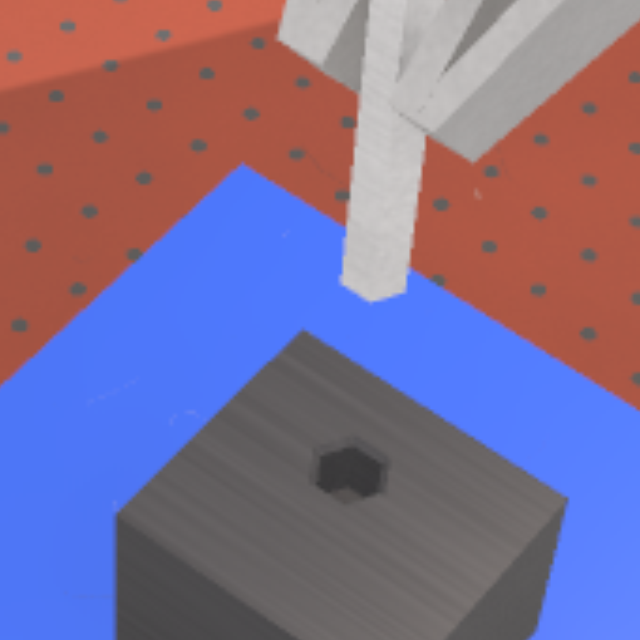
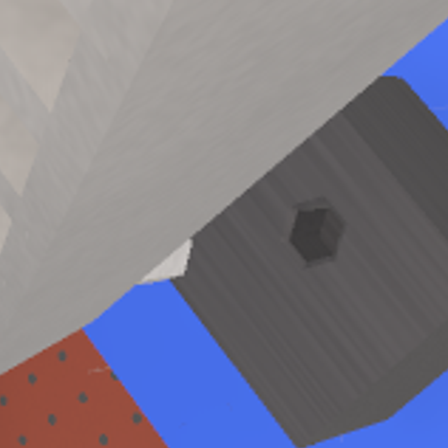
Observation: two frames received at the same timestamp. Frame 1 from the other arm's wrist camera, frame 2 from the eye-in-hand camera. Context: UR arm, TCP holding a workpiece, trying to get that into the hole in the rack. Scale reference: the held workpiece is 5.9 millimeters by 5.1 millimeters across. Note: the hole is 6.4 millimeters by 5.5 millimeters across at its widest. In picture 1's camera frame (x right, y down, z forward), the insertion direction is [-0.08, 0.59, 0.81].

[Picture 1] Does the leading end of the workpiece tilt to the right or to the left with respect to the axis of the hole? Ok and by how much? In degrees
0 degrees
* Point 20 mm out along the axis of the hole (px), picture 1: [366, 329]
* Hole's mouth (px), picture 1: [349, 470]
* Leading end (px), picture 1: [374, 276]
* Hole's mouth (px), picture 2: [312, 233]
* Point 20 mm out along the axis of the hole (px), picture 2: [208, 244]
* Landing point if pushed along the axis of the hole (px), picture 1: [350, 471]
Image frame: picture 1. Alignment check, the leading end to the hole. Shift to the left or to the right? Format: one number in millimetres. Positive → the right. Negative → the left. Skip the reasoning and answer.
0
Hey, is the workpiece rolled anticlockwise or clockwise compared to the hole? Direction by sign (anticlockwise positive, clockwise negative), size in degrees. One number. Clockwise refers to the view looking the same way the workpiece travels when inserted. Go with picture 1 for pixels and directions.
0
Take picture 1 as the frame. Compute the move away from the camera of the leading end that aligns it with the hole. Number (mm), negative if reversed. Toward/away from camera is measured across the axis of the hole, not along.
0
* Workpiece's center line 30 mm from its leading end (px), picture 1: [406, 8]
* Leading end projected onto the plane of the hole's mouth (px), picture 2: [313, 233]
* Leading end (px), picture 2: [167, 249]
